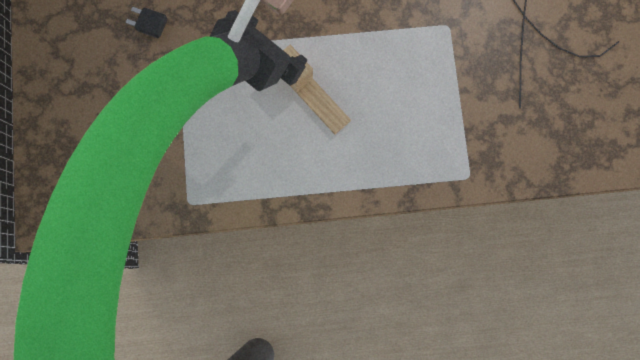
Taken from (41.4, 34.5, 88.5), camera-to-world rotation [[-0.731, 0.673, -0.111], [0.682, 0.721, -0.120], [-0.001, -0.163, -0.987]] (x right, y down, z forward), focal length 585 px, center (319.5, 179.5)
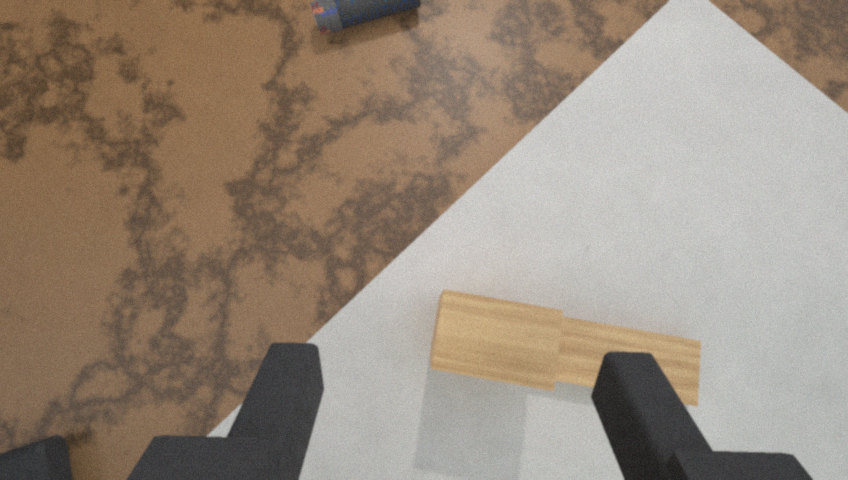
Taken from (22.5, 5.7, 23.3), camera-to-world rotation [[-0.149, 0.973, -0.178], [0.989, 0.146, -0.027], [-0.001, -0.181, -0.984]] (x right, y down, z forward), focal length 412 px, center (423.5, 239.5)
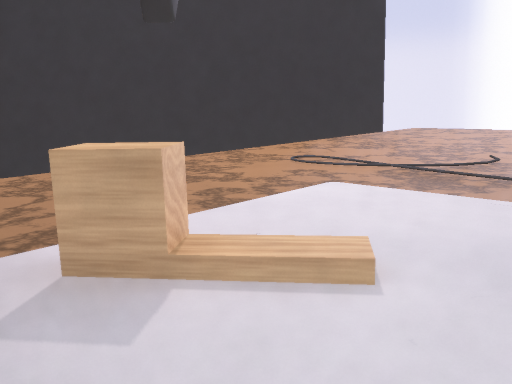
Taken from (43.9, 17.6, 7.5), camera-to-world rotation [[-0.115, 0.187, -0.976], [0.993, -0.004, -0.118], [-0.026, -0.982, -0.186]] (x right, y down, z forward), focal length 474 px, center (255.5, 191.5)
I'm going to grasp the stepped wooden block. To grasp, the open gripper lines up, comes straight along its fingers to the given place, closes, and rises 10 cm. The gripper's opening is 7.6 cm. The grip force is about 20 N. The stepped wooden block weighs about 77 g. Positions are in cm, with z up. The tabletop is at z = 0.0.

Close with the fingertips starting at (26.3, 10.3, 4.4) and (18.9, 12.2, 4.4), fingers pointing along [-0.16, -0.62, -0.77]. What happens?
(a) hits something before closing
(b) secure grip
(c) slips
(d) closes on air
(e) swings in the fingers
b
